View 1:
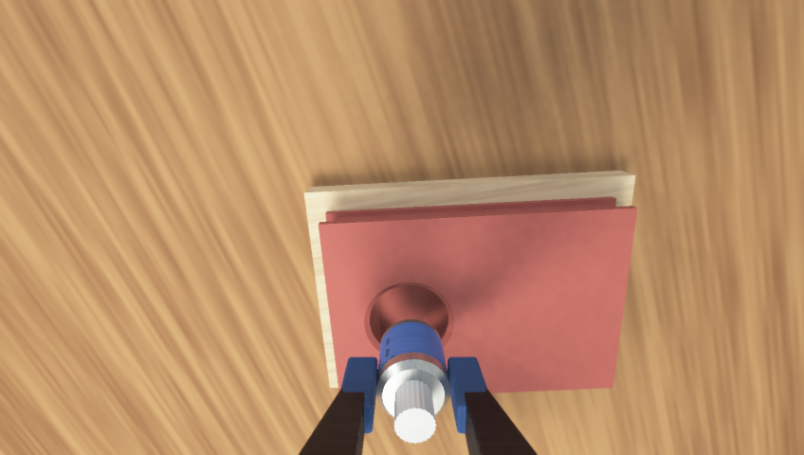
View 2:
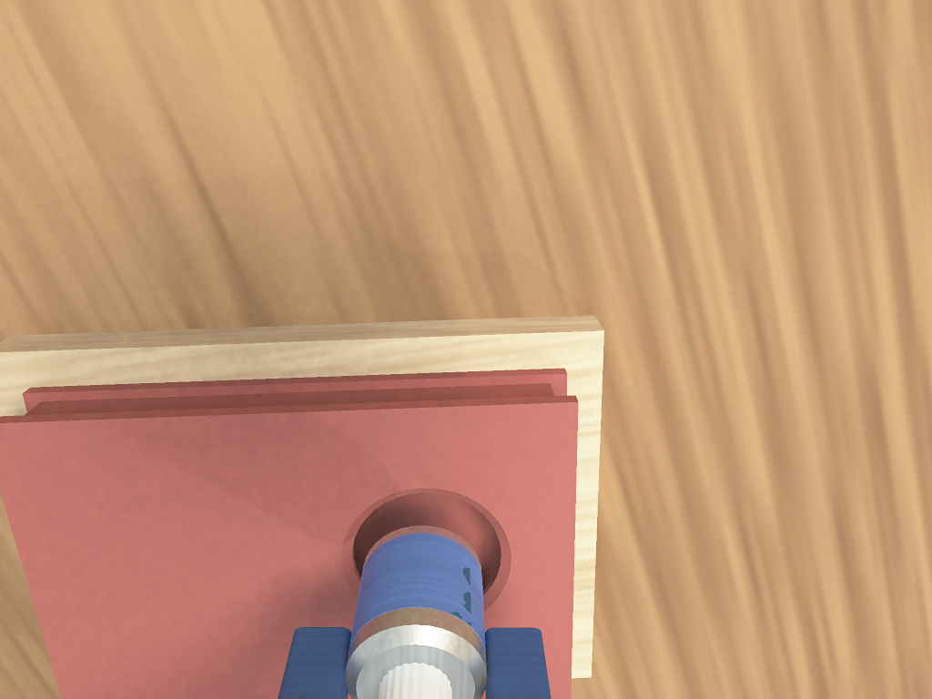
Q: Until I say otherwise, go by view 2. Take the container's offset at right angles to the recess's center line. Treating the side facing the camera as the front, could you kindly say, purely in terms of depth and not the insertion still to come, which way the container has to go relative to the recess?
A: Toward the back
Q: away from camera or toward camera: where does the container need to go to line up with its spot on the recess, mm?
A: away from camera, 4 mm
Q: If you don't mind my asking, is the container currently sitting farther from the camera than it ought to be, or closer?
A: closer
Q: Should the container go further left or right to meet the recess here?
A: right
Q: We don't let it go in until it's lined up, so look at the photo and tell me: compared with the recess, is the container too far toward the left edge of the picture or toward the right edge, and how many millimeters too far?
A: Toward the left edge, 1 mm
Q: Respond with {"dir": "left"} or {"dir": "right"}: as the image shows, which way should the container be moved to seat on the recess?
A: {"dir": "right"}
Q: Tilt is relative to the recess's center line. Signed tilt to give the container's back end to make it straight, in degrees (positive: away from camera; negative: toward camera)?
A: -3°
